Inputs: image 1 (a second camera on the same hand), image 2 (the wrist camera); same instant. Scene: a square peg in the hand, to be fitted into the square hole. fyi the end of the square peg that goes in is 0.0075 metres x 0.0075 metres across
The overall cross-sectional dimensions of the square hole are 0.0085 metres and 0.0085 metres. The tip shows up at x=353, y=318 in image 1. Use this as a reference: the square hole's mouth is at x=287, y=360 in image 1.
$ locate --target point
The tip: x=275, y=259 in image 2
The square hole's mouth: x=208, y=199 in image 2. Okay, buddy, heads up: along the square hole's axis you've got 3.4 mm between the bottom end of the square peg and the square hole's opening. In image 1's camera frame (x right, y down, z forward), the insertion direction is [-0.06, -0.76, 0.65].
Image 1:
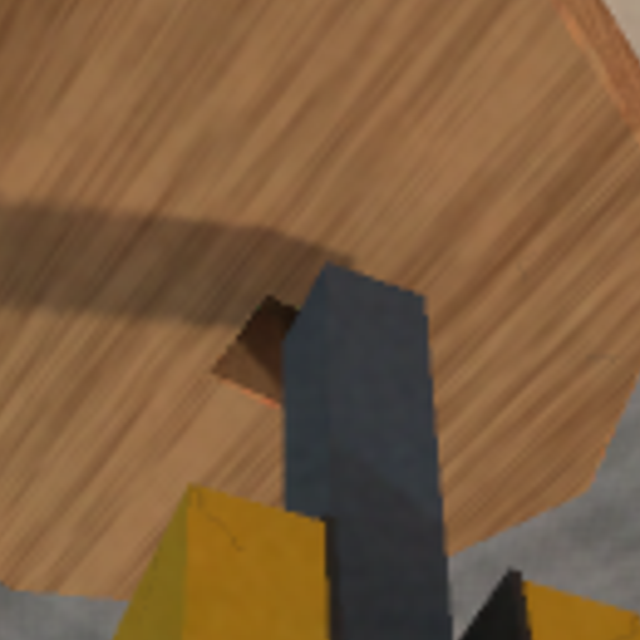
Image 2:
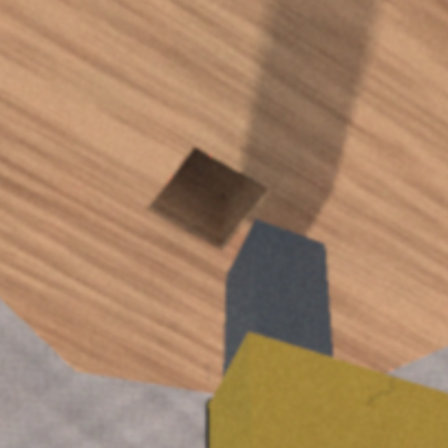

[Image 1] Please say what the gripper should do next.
Tilt the square peg's tail end 2° right, pivoting on its tip. Roll it 11° clockwise, as seen from its tail end. Shift the square peg 5.0 mm left and 6.4 mm away from the camera. Then push it straight in.

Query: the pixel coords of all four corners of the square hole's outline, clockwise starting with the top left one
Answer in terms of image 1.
x=269, y=298, x=366, y=346, x=303, y=417, x=208, y=374

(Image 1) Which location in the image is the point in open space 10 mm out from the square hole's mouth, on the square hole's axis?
x=292, y=455

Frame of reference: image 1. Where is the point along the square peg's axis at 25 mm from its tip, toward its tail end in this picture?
x=363, y=580

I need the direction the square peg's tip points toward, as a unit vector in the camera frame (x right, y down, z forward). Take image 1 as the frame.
[-0.02, -0.74, 0.67]

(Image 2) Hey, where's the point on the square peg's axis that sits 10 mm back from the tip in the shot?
x=276, y=324

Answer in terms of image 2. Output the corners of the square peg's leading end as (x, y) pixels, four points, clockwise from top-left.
x=255, y=218, x=325, y=243, x=293, y=299, x=225, y=275

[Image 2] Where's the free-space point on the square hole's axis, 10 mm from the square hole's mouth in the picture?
x=202, y=263

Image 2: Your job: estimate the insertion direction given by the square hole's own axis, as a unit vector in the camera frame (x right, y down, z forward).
[0.02, -0.73, 0.68]

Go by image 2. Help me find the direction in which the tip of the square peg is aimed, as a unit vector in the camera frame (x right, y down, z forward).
[-0.01, -0.71, 0.71]

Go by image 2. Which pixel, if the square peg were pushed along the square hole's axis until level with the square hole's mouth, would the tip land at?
x=275, y=238

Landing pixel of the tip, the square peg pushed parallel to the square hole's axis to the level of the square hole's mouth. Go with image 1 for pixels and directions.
x=351, y=287
